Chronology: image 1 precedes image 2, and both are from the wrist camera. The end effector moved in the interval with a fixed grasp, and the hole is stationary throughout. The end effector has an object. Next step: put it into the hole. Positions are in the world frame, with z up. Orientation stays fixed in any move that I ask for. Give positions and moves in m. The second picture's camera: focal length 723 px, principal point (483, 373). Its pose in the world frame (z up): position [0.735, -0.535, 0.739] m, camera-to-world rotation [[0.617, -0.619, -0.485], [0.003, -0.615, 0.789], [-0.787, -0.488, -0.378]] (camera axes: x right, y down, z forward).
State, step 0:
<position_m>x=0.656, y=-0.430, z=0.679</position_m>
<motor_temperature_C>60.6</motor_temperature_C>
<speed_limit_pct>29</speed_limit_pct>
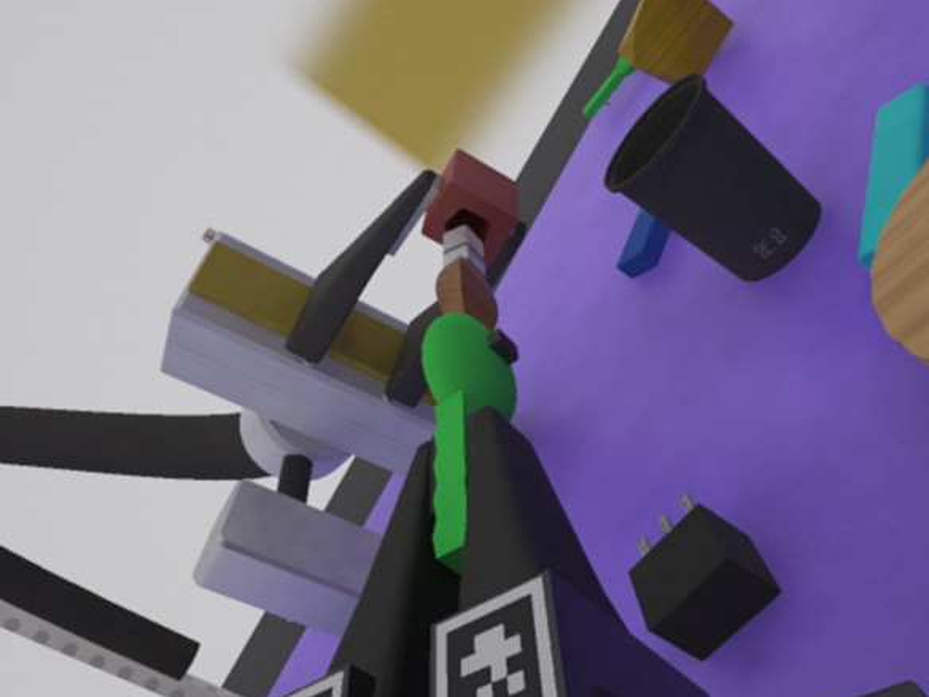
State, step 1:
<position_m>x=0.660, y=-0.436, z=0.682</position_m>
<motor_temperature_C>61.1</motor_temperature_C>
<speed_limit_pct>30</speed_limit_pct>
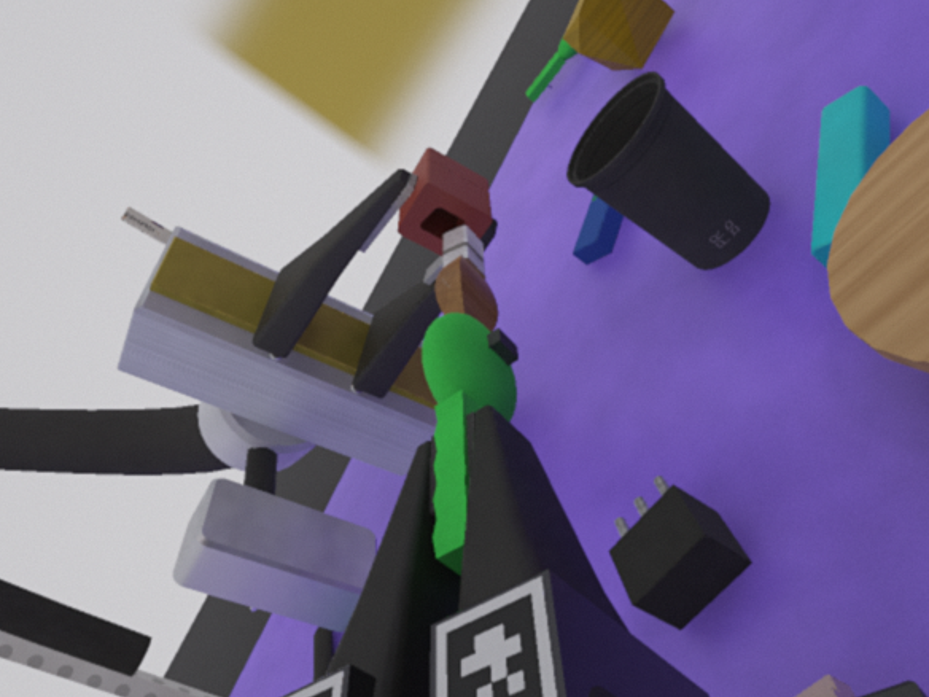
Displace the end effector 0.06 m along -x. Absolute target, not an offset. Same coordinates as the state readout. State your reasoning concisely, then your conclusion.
Now at x=0.660, y=-0.436, z=0.682
Move by x=-0.060, y=0.000, z=0.000
x: 0.660 - 0.060 = 0.600
y: -0.436 + 0.000 = -0.436
z: 0.682 + 0.000 = 0.682
Answer: x=0.600, y=-0.436, z=0.682
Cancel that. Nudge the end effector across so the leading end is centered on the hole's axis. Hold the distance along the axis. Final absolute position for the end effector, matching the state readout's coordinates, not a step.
x=0.657, y=-0.436, z=0.686
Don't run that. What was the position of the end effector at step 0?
x=0.656, y=-0.430, z=0.679
